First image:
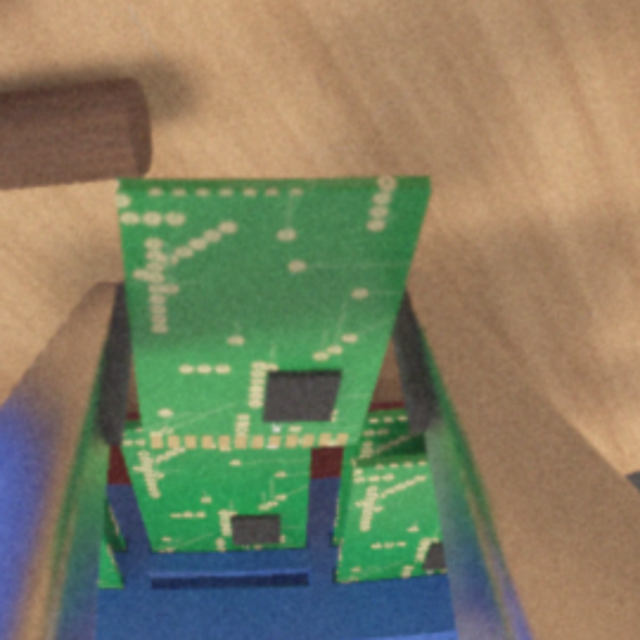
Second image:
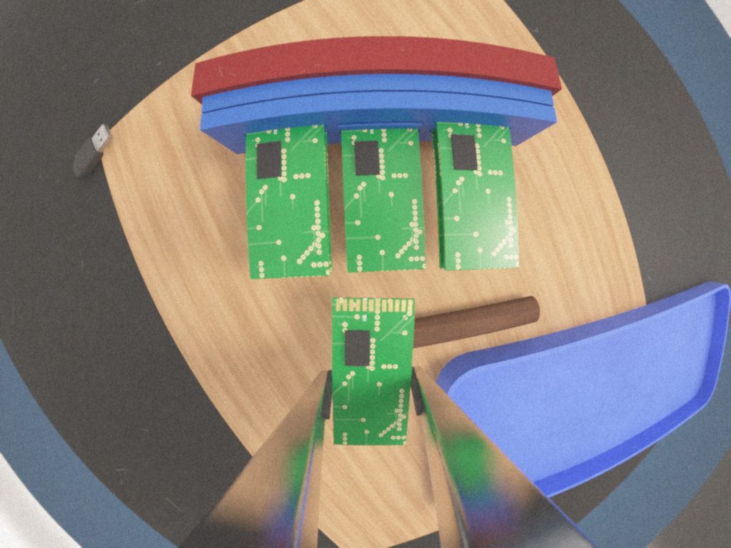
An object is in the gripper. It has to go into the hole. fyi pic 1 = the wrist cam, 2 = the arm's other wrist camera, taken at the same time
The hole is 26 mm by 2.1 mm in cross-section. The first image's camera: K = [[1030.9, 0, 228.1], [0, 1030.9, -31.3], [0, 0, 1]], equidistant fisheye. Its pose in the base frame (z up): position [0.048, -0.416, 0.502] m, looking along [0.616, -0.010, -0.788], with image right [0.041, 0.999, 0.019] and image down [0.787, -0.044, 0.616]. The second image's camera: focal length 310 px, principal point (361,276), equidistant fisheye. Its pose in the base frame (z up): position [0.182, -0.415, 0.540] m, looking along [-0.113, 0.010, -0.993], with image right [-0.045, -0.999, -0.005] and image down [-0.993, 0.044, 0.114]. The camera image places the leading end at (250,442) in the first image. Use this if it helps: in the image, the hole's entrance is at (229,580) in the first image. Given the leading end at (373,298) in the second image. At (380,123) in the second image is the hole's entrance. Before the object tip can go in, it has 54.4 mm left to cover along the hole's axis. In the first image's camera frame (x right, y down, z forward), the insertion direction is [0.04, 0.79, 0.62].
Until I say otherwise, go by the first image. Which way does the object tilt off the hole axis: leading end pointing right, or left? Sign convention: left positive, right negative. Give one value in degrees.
3.3

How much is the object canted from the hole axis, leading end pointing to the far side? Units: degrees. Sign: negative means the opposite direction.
3.0

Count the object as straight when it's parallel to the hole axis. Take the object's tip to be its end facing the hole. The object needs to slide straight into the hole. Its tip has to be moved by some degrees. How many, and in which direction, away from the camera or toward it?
3.0 degrees, toward the camera.

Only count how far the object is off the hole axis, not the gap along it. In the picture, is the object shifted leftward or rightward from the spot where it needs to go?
It's shifted rightward.

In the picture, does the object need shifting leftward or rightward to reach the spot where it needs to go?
It needs shifting leftward.

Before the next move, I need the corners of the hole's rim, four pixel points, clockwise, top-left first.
(150,576), (308,571), (309,583), (150,587)

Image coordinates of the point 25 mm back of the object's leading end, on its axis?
(260,348)

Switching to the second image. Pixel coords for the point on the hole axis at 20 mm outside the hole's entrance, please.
(384,184)

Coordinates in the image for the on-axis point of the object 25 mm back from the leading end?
(371,374)

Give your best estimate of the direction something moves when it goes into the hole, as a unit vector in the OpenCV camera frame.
[-0.04, -0.99, -0.11]

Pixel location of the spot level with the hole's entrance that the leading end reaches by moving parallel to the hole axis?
(365,124)

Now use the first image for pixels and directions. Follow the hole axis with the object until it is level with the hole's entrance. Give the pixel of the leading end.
(258,578)
